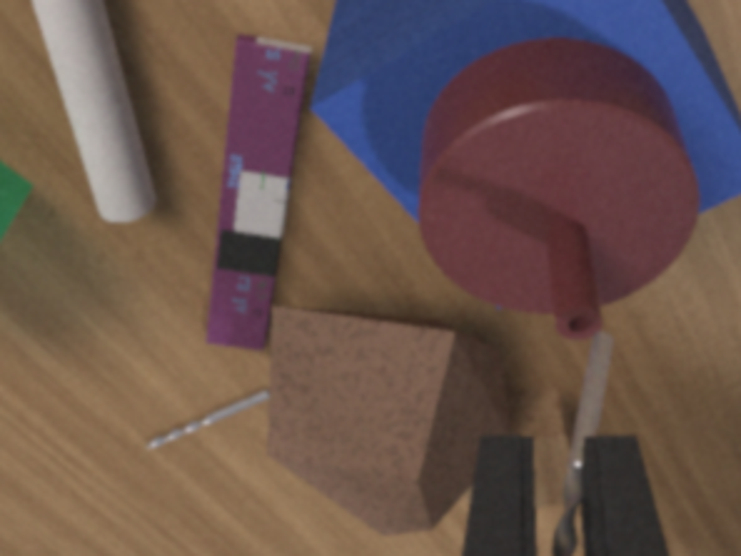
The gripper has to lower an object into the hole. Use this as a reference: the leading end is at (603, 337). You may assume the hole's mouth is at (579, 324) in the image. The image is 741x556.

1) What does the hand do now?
Swing the object's back end 15° right, pivoting on its leading end. Shift the object 3.4 mm left and 0.6 mm to the near side. Then slide it straight in.
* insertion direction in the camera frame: [-0.04, -0.58, 0.82]
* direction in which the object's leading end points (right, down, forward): [0.23, -0.57, 0.79]
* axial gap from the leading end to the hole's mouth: 2.8 mm
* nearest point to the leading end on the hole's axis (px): (581, 338)
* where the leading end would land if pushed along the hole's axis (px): (601, 323)
